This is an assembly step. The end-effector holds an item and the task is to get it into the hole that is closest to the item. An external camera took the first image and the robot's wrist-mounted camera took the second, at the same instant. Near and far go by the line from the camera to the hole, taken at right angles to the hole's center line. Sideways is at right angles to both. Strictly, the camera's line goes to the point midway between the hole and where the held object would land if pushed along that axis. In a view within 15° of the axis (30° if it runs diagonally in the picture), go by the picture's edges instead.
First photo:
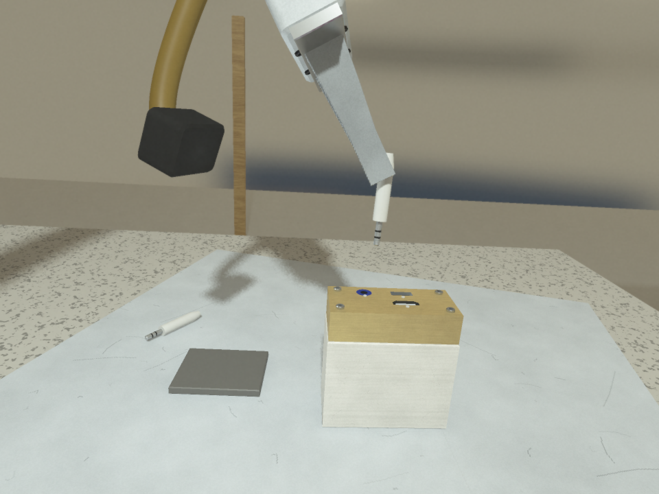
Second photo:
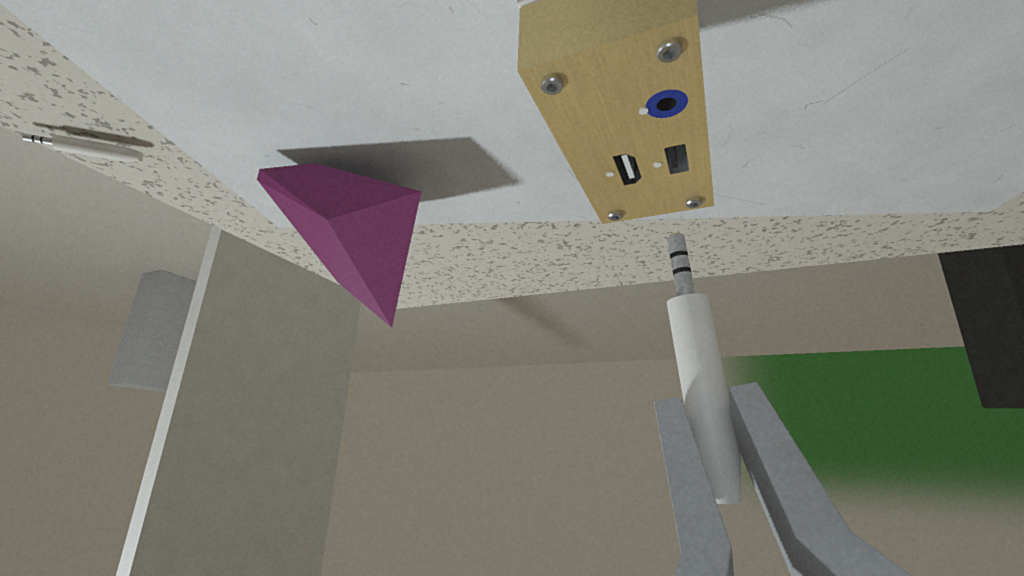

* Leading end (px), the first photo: (376, 245)
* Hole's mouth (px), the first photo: (363, 292)
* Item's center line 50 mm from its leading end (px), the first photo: (388, 154)
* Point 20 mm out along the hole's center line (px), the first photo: (366, 260)
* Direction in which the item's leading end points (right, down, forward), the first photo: [-0.11, 0.97, 0.24]
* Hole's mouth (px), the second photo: (666, 104)
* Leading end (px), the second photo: (675, 235)
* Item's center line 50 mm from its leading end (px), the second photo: (724, 498)
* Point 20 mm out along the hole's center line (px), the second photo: (673, 183)
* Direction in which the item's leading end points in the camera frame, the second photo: [-0.06, -0.94, 0.32]
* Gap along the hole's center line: 29 mm
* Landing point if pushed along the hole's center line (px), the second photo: (664, 118)
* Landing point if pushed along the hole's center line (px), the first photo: (371, 293)
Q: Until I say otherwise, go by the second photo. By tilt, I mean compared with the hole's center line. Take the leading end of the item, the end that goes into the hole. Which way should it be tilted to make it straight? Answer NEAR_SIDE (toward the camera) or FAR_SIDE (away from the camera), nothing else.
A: FAR_SIDE
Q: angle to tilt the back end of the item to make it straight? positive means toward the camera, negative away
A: +3°
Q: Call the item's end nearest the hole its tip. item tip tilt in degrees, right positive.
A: -5
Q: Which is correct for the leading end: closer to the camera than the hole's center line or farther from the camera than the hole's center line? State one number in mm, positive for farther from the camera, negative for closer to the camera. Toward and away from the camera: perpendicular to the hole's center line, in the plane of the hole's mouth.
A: 5
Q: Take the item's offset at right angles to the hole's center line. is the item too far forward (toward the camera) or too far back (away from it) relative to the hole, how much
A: too far back, 5 mm
